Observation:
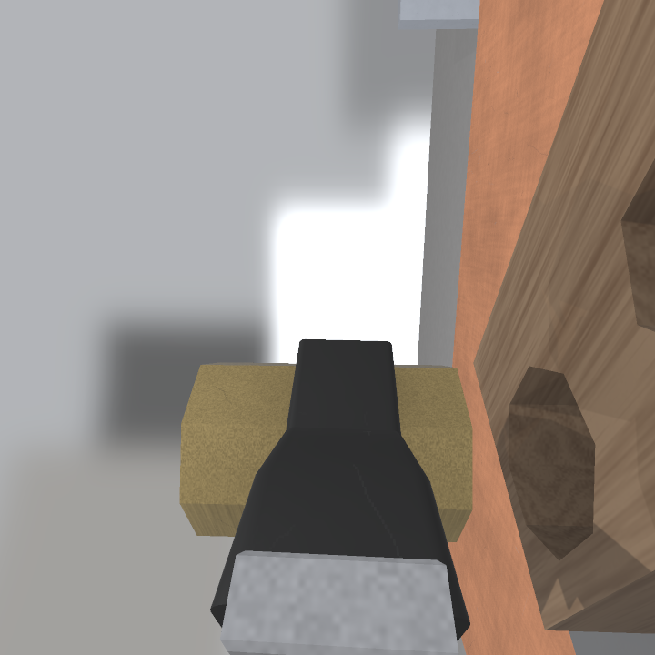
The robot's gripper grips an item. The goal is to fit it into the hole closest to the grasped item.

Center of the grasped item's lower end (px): [447, 446]
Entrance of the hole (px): [543, 455]
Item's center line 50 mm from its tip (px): [235, 442]
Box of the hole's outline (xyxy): [508, 367, 594, 556]
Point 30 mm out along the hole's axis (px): [411, 453]
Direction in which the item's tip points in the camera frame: [1.00, 0.01, -0.03]
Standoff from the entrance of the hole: 21.4 mm
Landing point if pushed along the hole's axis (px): [540, 448]
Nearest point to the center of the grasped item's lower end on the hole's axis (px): [449, 454]

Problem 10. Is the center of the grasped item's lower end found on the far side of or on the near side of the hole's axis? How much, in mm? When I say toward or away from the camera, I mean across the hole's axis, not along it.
Far side, 0.7 mm

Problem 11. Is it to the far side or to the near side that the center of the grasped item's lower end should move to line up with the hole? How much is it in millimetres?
Near side, 0.7 mm

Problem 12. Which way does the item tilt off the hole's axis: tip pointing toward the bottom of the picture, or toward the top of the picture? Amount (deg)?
0 degrees
